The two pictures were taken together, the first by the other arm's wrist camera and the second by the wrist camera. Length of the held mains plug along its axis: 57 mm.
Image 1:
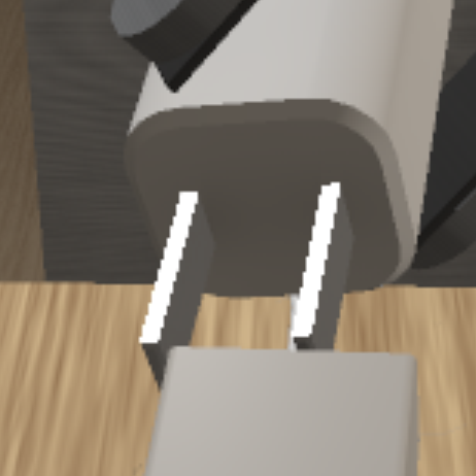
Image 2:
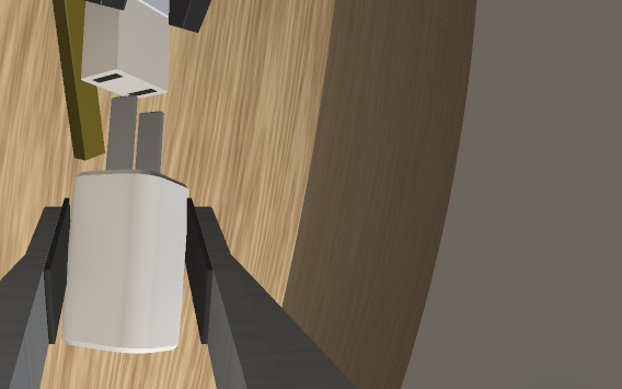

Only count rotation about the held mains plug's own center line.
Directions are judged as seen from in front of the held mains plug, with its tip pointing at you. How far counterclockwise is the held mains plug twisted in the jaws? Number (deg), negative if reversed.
-31.7
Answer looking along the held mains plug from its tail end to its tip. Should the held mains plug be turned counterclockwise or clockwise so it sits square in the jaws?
clockwise
